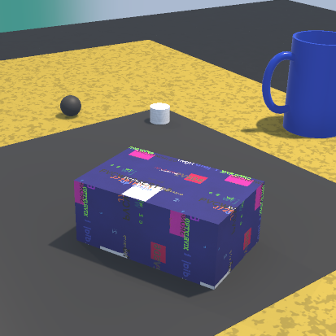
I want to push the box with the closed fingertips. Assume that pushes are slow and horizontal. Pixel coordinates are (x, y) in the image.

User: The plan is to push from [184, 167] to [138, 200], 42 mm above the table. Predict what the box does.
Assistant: It slides, and turns counterclockwise by about 40° (seen from above).
